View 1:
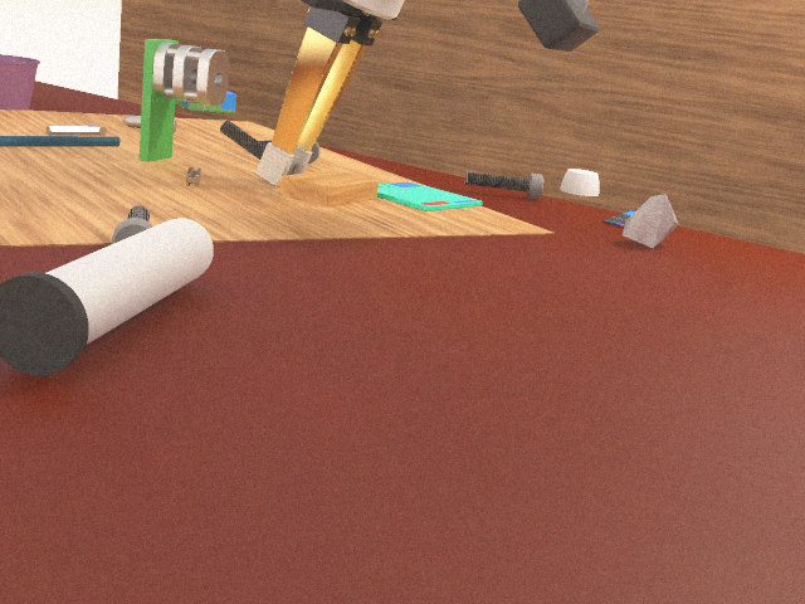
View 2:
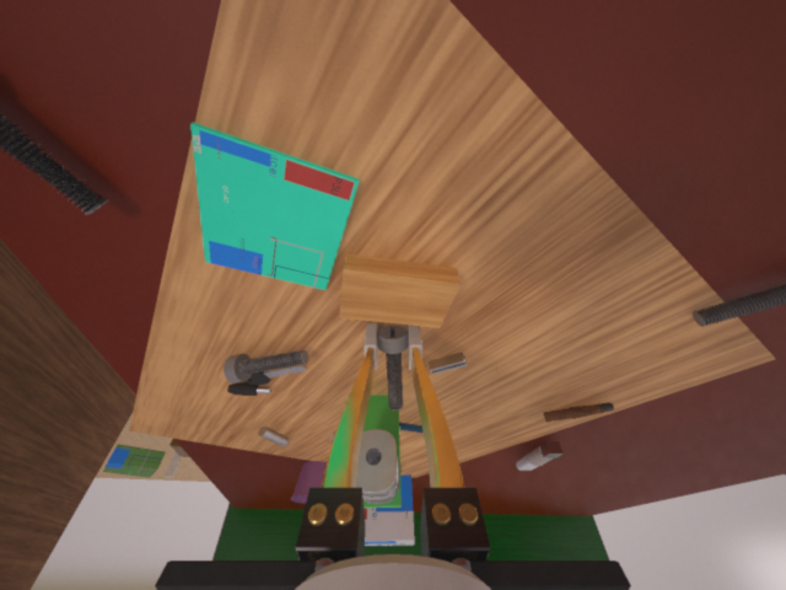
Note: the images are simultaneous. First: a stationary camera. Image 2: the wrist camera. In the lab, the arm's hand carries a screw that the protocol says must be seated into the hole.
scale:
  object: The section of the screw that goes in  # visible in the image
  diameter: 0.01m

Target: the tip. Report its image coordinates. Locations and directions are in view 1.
(224, 125)

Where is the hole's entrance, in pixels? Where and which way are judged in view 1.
(218, 80)

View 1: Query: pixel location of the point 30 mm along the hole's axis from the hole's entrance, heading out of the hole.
(258, 86)

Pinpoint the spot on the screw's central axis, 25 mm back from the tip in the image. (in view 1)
(253, 146)

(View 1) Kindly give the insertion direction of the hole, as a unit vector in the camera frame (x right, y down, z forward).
[-0.94, -0.20, 0.26]

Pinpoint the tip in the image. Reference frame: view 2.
(396, 405)

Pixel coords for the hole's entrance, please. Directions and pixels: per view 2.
(373, 456)

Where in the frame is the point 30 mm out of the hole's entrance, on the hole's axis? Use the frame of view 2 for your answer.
(368, 441)

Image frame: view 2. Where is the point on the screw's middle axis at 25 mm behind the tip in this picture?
(394, 375)

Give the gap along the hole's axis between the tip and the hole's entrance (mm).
15

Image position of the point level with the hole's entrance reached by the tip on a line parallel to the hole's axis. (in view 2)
(396, 414)

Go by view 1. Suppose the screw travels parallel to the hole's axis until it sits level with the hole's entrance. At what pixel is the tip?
(204, 122)

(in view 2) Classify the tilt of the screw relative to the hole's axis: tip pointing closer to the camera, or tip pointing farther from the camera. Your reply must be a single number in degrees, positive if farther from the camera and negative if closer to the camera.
-24.1

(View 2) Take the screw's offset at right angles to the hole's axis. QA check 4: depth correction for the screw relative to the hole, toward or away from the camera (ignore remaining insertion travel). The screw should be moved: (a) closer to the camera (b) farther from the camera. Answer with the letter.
a

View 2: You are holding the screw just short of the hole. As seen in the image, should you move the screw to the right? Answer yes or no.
No

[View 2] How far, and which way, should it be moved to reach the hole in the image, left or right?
21 mm left

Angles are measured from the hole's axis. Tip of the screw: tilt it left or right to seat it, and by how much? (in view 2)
Right by 5.4°

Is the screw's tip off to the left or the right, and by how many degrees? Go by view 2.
The left, 5.4°
